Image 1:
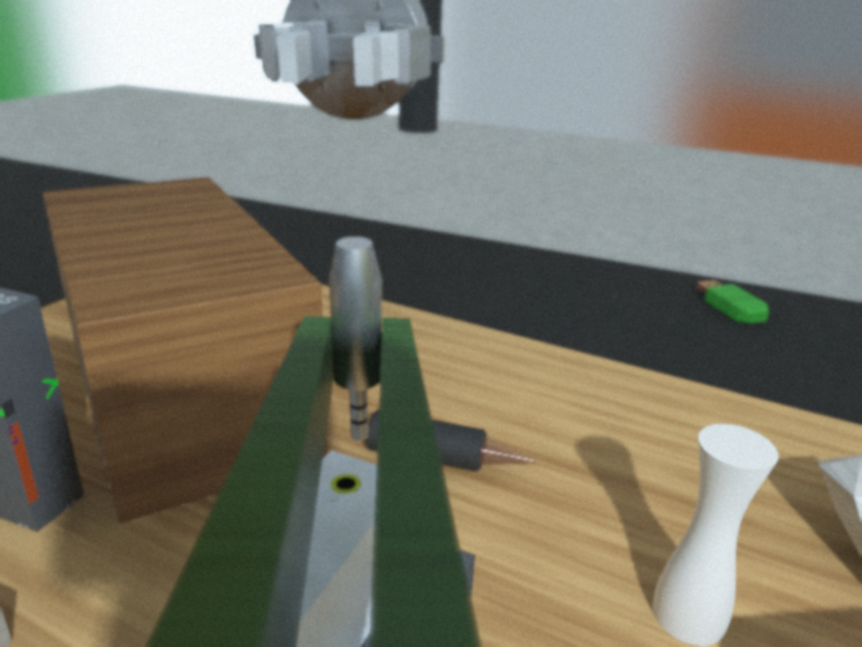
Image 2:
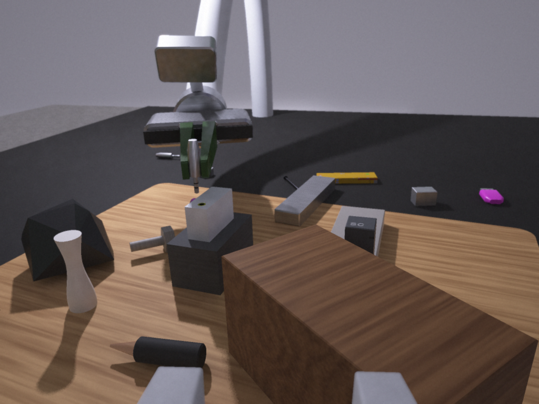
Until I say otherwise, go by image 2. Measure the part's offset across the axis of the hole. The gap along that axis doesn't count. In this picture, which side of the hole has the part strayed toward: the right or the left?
It has strayed toward the left.
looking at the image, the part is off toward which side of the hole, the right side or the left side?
the left side
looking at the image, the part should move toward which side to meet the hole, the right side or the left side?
the right side
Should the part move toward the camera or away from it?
away
